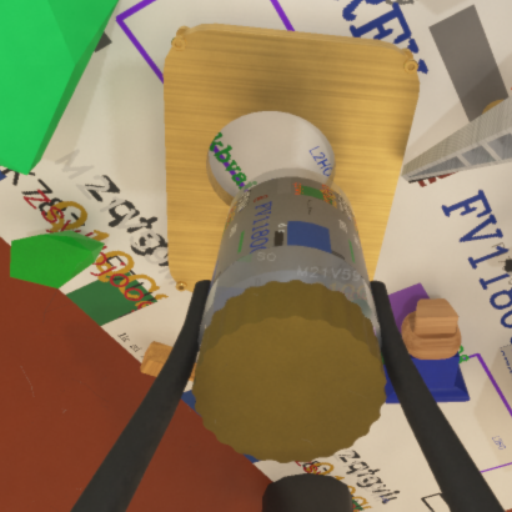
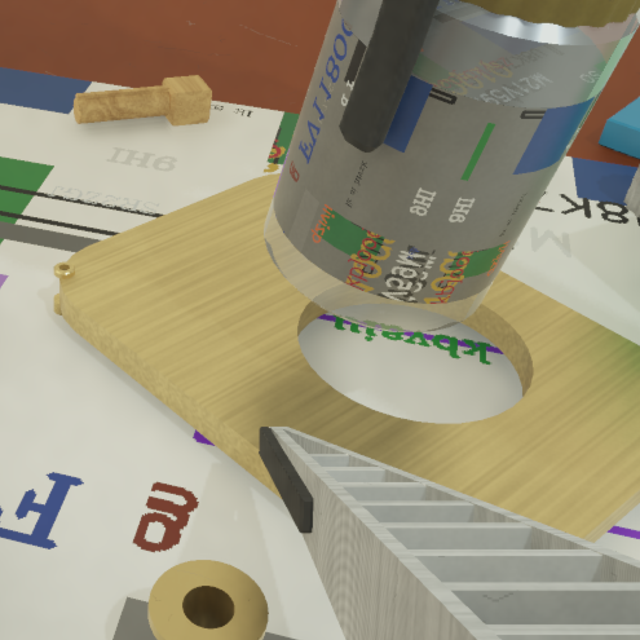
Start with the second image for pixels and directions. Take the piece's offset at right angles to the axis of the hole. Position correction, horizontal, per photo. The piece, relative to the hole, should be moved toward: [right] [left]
Right

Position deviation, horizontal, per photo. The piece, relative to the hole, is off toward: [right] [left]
Left

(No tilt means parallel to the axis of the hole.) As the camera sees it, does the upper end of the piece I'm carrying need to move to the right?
No

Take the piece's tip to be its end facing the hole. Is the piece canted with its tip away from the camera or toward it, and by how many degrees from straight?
Tip away from the camera, 4°

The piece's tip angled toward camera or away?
away
